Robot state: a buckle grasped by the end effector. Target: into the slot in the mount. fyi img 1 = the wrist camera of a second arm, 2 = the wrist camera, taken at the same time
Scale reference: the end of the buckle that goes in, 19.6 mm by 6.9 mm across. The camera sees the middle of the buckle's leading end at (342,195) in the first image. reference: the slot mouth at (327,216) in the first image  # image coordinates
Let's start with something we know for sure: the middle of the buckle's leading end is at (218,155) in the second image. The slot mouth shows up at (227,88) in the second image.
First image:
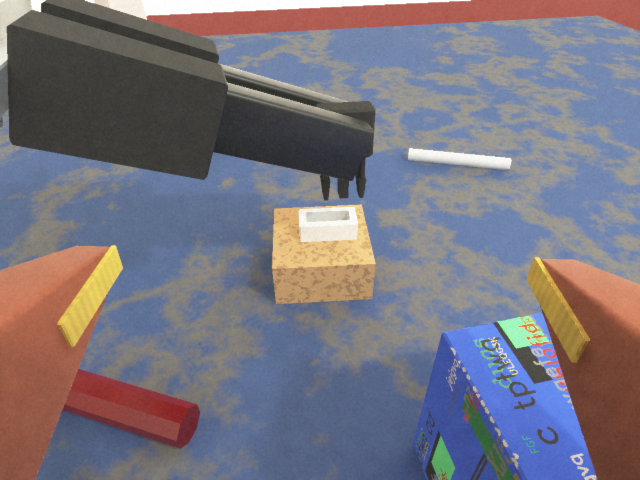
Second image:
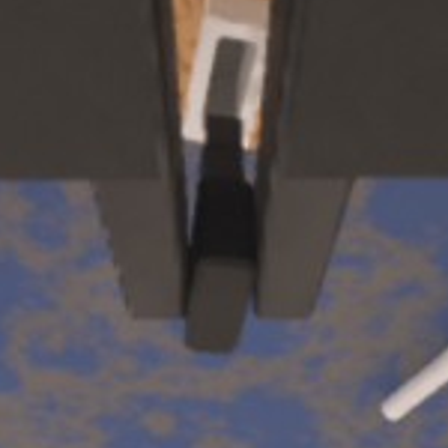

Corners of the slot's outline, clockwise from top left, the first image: (305,212), (348,210), (350,220), (305,222)
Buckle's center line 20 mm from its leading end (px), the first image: (343,154)
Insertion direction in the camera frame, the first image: [0.01, 0.77, 0.64]
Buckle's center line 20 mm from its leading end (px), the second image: (218,227)
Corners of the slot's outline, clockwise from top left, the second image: (218,34), (259,43), (235,136), (198,129)
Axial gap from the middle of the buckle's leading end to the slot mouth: 11.3 mm
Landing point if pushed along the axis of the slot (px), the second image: (220,118)
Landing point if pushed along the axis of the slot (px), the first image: (342,215)

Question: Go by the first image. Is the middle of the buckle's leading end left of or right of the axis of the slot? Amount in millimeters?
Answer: 6.8 mm right

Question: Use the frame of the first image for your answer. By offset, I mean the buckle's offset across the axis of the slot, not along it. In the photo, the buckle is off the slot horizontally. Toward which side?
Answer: The right side

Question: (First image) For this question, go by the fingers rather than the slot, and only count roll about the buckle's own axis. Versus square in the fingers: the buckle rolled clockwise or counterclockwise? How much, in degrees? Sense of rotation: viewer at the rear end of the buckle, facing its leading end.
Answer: 8° clockwise

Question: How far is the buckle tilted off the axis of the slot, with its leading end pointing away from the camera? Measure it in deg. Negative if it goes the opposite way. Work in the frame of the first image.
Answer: -2

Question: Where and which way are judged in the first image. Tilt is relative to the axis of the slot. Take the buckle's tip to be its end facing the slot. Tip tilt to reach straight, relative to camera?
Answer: 2° away from the camera.

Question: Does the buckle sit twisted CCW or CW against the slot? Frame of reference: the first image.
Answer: It sits twisted 3° CCW.

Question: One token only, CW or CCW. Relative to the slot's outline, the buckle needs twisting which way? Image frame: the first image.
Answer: CW

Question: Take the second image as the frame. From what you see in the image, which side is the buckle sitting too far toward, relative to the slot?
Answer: The left

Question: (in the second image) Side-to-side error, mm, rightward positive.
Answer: -1.1 mm
